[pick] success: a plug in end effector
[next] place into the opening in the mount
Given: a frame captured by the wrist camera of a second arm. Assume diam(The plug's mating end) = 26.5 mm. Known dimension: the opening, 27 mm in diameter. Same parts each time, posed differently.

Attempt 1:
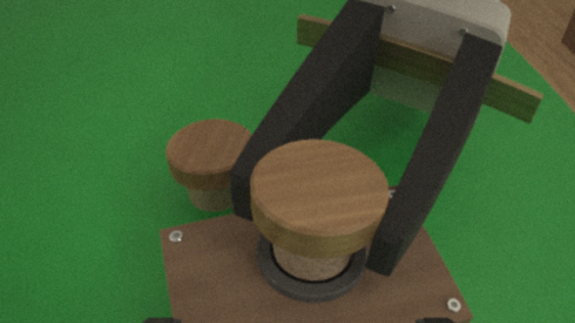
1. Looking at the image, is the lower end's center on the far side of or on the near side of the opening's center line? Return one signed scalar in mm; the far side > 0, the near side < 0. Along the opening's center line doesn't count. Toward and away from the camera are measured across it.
0.0

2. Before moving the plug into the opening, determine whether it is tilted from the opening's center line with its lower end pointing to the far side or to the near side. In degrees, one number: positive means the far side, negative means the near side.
0.0

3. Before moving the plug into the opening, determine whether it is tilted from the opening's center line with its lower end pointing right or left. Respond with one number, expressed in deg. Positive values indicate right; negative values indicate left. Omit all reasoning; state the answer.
0.0

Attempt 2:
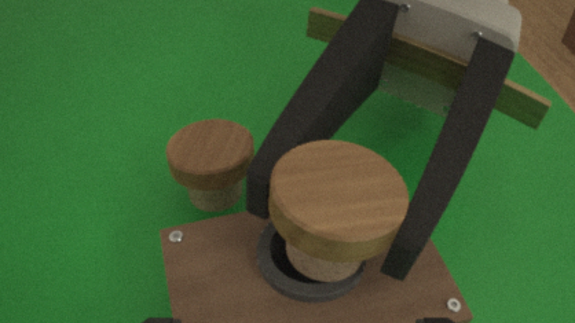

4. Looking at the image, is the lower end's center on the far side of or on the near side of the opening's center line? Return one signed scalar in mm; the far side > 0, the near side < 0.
0.0

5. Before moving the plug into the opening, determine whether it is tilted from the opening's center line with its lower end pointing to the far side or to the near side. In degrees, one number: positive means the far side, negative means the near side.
+1.4

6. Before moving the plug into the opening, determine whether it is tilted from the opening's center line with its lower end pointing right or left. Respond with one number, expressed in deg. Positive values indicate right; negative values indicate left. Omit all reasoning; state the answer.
-3.1

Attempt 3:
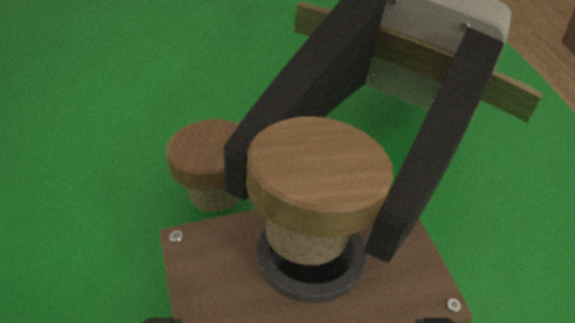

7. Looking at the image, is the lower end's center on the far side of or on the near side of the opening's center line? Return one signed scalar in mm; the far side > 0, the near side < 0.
-0.8

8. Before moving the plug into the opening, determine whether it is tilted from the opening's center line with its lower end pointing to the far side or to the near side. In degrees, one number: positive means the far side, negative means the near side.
-1.2

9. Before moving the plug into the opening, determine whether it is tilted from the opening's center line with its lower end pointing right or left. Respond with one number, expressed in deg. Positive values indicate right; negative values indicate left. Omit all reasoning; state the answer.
-3.6

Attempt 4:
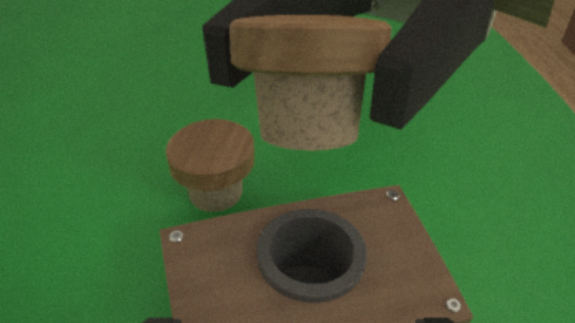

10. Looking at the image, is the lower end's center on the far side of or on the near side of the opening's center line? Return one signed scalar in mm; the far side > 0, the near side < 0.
+4.7

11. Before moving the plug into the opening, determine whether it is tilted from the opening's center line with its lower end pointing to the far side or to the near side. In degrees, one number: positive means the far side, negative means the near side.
-18.5

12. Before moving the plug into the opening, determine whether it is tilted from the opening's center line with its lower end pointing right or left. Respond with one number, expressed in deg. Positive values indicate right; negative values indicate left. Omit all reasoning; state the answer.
+4.3

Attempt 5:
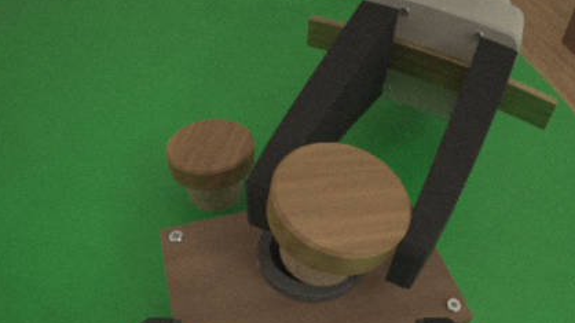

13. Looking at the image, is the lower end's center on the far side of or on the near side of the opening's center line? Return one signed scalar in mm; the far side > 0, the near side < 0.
-2.3

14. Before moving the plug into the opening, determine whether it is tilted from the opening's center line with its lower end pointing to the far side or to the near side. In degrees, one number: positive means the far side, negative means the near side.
+6.2

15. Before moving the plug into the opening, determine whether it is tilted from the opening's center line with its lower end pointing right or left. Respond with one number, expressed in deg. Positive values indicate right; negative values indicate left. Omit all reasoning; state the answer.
-8.4

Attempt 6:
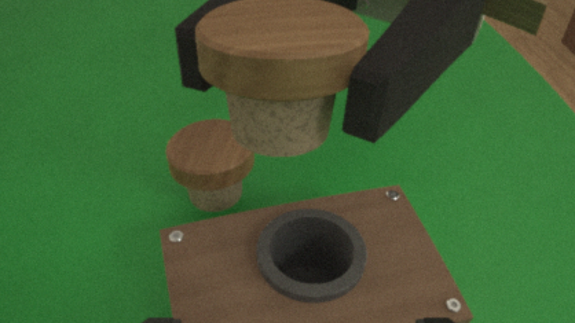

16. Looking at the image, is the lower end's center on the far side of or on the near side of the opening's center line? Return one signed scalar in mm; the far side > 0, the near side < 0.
+5.5

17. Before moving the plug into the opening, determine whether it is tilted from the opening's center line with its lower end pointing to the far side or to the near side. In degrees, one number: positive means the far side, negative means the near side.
-1.5

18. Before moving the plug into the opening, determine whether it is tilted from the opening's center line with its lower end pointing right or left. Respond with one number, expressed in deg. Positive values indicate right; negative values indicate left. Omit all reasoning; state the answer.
+0.6

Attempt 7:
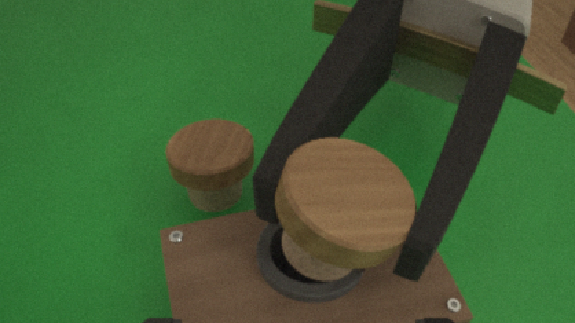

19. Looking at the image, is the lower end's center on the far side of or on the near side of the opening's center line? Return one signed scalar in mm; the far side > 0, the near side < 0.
-0.9

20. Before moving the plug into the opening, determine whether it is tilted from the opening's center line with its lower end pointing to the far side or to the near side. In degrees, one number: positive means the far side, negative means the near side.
+4.3

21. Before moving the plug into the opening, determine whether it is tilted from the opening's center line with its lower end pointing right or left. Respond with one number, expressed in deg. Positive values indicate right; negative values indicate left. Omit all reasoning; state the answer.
-12.7

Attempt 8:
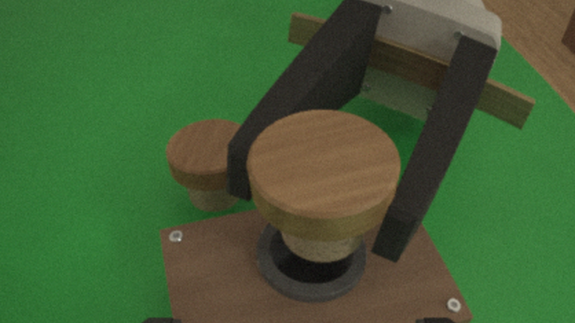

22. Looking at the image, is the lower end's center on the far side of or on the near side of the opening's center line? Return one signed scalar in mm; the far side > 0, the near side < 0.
-0.9

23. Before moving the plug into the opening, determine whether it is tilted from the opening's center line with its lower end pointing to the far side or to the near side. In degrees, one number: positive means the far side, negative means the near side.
+5.3

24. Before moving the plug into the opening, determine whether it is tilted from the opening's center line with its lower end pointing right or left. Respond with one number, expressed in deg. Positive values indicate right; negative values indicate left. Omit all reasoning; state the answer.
+4.3
